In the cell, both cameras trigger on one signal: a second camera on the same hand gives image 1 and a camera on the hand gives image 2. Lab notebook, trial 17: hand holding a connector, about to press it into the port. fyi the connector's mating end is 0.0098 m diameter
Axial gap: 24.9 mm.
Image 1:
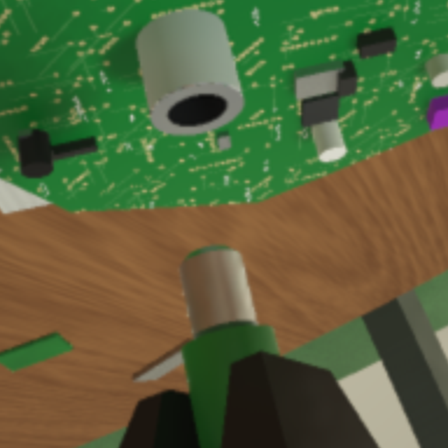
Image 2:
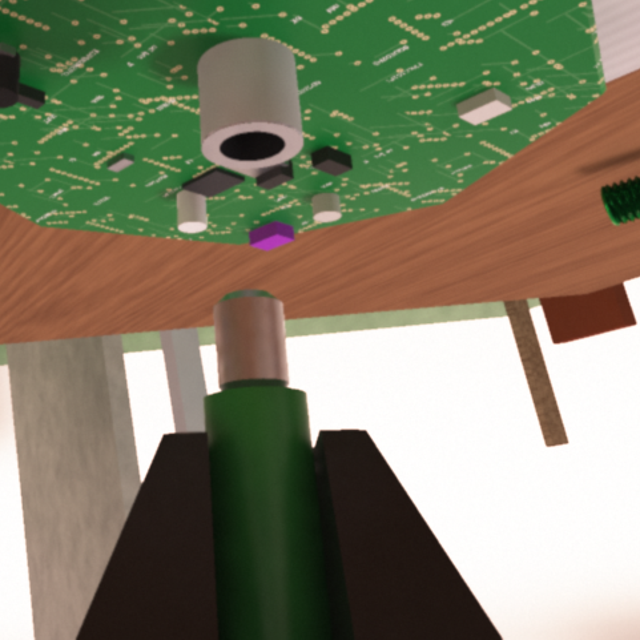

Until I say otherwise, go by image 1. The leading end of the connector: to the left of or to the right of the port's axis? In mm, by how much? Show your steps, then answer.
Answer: Tip at (208, 254), port at (197, 110)
Gap along the axis ≈ 24.9 mm
Pushed straight in, it lands at (178, 115)
Its miss has a component of 19.3 px to the left
Scale that way ≈ 6.01 px/mm
Offset = 19.3 / 6.01 = 3.2 mm
Final answer: 3.2 mm left
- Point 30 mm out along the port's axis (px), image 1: (235, 280)
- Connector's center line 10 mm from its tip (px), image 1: (221, 315)
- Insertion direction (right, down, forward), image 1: [-0.15, -0.85, 0.50]
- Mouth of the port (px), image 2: (252, 146)
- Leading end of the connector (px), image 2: (247, 296)
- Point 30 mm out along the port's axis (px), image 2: (266, 335)
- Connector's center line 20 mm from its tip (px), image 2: (258, 442)
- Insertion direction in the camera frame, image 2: [-0.02, -0.90, 0.44]
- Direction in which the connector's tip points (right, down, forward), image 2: [-0.03, -0.90, 0.43]
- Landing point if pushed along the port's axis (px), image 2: (236, 141)
